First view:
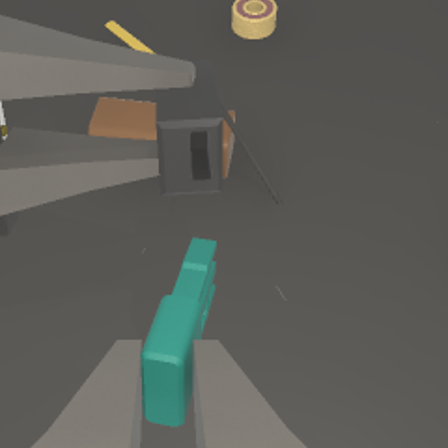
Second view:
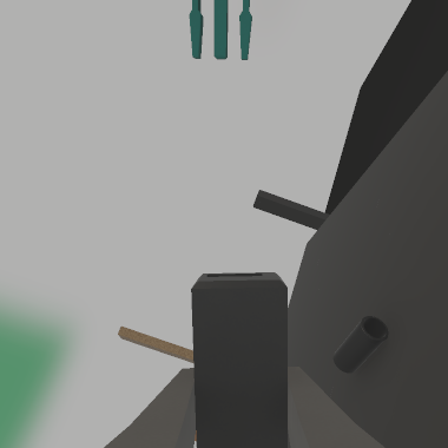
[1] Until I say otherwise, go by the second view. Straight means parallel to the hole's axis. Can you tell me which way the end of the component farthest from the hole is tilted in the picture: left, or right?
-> Right
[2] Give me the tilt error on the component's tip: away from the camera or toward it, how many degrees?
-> Away from the camera, 15°
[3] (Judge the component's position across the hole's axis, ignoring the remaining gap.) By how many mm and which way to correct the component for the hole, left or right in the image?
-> 3.0 mm right
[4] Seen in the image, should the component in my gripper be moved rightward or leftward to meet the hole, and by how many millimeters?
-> Rightward, 3.0 mm
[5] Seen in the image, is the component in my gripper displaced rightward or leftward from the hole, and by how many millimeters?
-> Leftward, 3.0 mm
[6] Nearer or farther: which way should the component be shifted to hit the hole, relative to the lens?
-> Farther
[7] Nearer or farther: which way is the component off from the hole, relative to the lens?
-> Nearer
